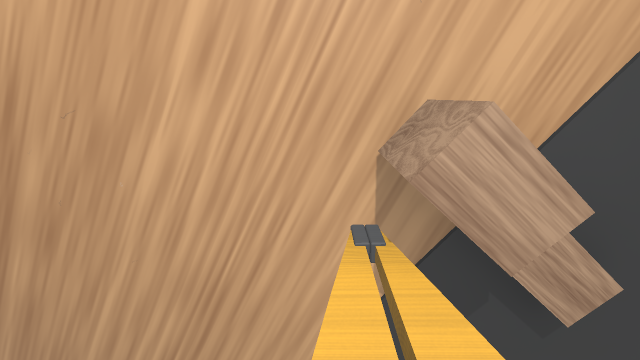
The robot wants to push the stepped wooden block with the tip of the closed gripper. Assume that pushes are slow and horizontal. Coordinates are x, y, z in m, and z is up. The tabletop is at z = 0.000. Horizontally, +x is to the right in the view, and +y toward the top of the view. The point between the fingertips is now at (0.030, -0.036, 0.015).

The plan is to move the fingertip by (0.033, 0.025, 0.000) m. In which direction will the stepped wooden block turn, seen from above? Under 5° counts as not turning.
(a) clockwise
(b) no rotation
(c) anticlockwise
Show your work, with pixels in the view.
The push goes from (364, 233) to (440, 183).
In the view, it goes mostly right.
The center of mass is at (490, 205). Projected to the push's height, it's at (485, 201).
The push's line passes above the center of mass.
Pushing right, above the center of mass, turns it clockwise.
Answer: a

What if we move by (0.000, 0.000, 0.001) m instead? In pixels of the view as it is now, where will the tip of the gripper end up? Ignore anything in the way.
(364, 234)

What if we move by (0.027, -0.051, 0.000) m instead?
(411, 320)

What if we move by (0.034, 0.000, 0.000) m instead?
(436, 233)
